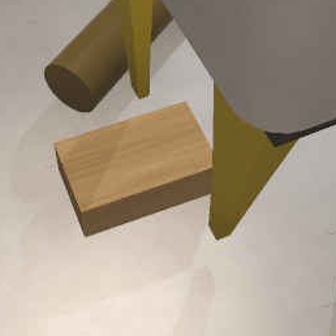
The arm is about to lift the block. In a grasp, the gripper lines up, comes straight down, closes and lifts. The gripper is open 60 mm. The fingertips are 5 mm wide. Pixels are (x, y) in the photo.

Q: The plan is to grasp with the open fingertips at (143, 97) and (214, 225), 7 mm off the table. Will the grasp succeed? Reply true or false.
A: true
